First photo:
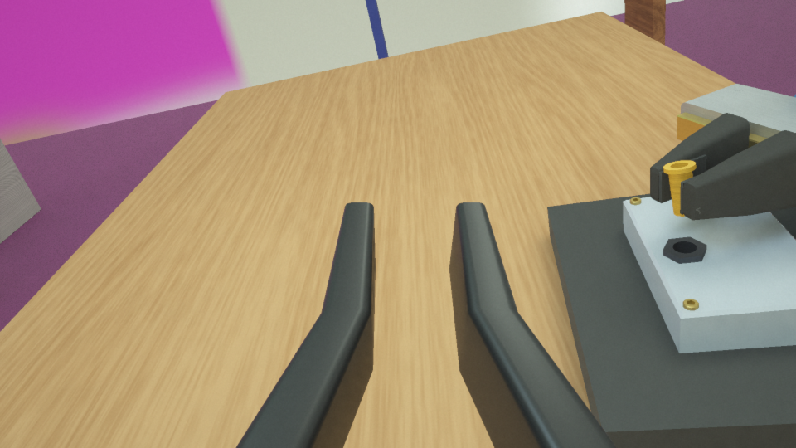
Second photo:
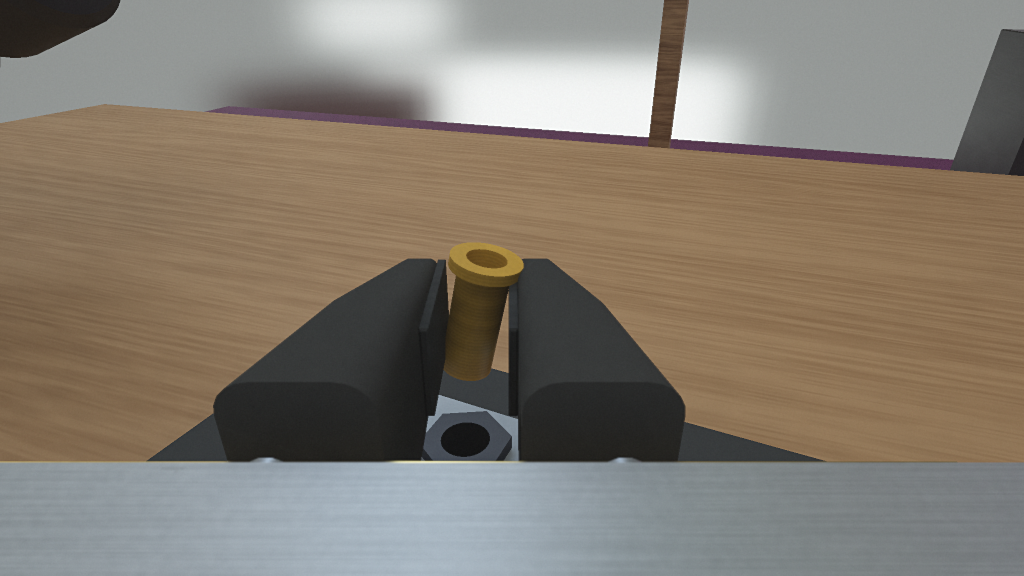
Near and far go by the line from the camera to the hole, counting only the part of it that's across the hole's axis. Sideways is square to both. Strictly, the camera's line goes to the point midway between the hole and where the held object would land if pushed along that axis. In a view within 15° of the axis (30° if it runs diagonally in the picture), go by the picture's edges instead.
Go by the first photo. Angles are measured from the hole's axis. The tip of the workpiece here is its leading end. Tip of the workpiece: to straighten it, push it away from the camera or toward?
Away
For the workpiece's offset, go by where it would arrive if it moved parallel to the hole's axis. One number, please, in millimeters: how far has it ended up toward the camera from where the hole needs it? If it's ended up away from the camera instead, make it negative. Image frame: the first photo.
-0.8 mm
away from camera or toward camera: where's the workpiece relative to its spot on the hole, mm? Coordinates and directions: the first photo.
away from camera, 0.8 mm
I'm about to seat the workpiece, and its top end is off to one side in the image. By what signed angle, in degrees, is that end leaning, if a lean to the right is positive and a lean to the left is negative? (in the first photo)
-8°
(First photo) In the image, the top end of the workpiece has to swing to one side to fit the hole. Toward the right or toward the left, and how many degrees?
Toward the right, 8°
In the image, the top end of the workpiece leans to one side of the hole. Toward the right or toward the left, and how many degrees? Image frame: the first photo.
Toward the left, 8°
